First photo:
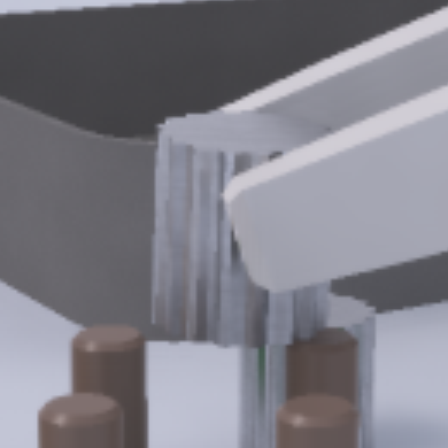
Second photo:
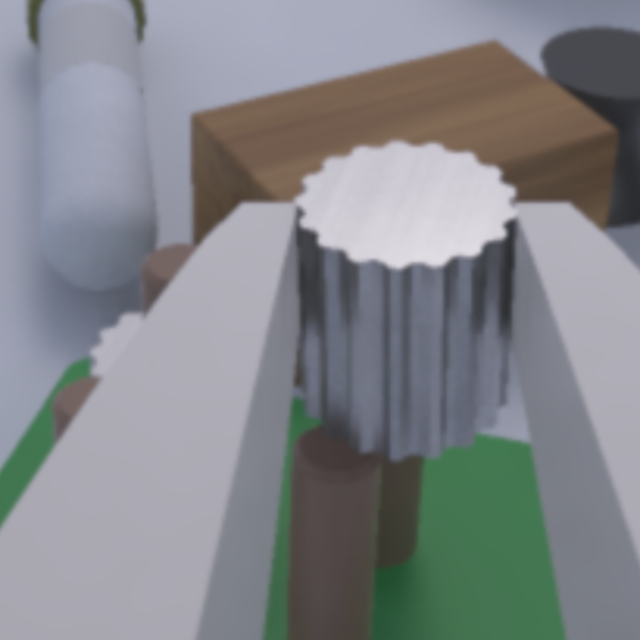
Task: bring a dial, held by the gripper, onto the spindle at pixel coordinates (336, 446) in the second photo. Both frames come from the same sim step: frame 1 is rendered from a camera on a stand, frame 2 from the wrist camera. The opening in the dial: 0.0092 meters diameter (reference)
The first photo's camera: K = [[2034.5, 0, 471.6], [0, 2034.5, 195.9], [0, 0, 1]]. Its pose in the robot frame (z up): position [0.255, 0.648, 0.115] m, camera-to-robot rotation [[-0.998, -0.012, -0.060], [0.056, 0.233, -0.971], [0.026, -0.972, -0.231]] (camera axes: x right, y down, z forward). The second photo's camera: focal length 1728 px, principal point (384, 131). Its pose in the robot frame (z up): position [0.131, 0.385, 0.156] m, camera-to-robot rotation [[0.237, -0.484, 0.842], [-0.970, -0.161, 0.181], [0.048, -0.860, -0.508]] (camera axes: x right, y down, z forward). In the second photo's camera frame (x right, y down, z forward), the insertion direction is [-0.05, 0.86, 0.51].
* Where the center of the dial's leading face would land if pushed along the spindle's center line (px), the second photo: (404, 394)
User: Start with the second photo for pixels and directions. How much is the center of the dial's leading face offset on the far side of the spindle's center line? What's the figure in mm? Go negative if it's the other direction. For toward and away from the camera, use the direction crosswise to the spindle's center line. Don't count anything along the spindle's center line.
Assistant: 9
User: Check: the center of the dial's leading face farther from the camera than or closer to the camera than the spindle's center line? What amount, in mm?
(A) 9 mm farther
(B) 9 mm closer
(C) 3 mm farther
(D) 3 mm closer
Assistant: A
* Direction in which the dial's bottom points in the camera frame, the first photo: [-0.07, 0.96, 0.27]
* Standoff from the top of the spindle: 1 mm
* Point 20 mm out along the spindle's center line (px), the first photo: (323, 172)
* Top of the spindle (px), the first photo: (321, 335)
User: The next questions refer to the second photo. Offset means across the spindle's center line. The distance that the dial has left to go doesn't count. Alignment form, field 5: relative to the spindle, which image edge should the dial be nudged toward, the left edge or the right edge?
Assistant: Left edge
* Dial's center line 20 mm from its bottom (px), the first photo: (246, 158)
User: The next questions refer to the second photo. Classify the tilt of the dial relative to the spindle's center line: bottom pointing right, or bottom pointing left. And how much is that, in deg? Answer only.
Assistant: Right, 2.7 deg
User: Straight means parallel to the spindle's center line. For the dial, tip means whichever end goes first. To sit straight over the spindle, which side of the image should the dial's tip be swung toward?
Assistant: Left
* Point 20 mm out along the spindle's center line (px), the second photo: (344, 280)
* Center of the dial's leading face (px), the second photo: (404, 388)
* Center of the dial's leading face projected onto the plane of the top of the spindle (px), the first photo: (240, 323)
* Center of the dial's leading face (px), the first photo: (240, 317)
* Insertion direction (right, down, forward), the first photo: [-0.03, 0.97, 0.23]
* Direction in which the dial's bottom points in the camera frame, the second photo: [0.00, 0.85, 0.53]
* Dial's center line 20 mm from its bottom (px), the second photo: (406, 229)
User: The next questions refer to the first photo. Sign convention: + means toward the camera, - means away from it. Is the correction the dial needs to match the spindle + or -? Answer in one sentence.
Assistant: The correction is +.
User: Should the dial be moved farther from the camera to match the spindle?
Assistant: No
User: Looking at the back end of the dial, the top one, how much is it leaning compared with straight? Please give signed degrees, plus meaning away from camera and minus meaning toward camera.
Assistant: -2.4°
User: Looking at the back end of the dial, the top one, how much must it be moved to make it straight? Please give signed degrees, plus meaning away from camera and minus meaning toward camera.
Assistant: +2.4°
